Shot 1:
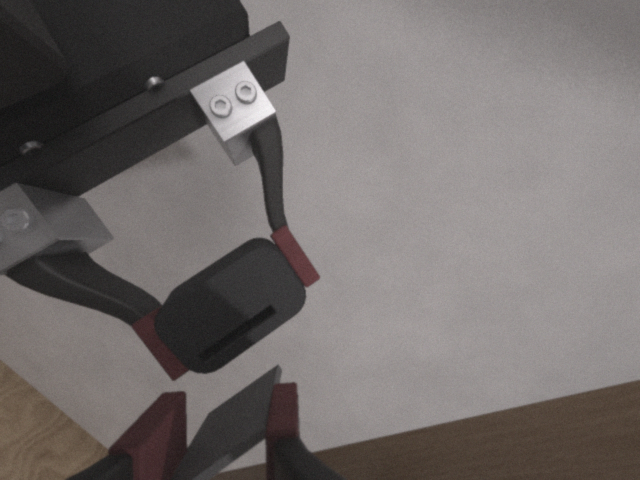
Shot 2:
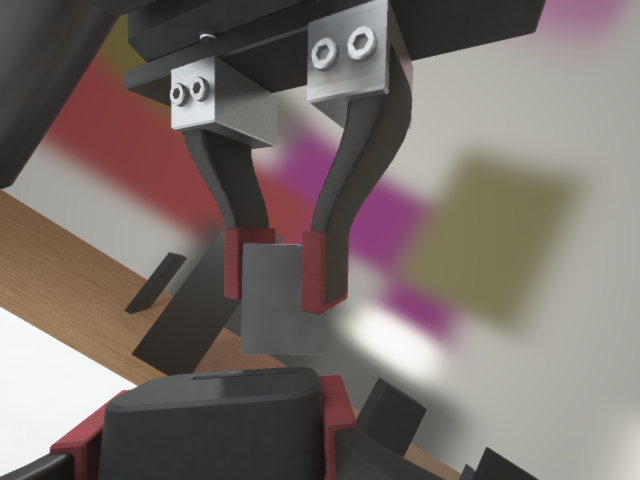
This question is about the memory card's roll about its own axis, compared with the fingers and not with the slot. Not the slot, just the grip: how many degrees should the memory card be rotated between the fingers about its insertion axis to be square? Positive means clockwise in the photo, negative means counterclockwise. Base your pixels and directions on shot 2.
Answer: 32°
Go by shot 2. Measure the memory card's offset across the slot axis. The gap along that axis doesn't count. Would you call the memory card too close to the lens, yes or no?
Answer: No
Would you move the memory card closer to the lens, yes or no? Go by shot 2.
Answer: Yes
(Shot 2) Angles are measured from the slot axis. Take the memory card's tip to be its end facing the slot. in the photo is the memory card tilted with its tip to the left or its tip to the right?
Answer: left
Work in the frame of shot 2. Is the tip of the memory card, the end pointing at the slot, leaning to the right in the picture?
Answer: No
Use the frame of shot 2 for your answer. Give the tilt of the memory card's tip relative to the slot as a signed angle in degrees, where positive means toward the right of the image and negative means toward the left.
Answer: -2°
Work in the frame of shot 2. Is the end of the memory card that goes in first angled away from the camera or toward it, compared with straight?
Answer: away
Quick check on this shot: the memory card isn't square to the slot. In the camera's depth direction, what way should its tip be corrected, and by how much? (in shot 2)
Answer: Toward the camera, 17°
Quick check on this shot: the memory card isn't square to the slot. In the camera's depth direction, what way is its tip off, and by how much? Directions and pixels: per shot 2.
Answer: Away from the camera, 17°
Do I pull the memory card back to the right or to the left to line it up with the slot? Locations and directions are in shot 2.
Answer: left
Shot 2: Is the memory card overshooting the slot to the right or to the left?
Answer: right
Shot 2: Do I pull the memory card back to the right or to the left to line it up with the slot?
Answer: left
